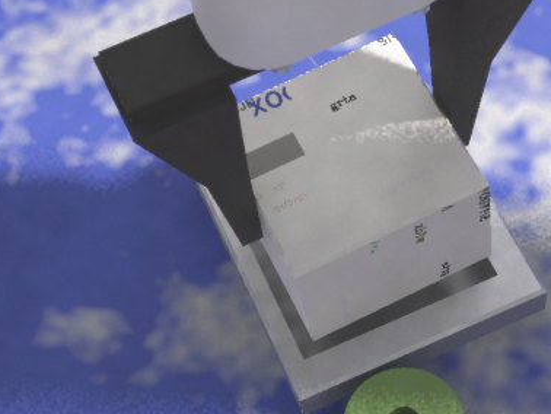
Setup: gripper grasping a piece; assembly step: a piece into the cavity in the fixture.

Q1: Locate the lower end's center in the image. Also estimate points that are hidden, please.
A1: (360, 222)
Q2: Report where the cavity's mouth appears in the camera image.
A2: (358, 233)
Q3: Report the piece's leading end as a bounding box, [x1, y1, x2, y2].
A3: [238, 115, 487, 338]
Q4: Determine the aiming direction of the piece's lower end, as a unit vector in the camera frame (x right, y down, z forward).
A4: [0.09, 0.46, 0.88]
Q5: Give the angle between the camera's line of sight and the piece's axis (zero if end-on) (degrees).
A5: 29
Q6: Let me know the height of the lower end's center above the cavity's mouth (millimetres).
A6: 2.1
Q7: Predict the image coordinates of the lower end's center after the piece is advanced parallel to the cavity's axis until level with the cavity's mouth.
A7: (360, 226)
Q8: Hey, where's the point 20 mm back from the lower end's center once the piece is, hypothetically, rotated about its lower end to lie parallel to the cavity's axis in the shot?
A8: (355, 187)
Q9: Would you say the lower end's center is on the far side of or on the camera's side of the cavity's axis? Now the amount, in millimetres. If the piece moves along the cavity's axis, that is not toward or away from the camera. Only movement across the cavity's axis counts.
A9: 2.3 mm to the far side
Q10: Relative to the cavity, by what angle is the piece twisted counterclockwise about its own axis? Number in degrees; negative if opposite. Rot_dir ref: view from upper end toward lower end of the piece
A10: 2
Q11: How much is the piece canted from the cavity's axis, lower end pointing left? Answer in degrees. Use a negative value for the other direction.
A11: -2
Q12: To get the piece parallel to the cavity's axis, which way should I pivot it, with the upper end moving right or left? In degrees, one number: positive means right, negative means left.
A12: 2
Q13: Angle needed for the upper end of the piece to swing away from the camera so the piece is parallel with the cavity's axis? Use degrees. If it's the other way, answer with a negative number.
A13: 1
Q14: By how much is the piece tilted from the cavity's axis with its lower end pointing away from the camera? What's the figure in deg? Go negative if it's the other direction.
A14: 1
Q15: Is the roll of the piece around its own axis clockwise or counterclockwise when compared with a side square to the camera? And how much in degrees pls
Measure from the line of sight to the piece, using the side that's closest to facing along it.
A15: 16 deg counterclockwise
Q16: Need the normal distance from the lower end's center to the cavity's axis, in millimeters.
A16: 2.4
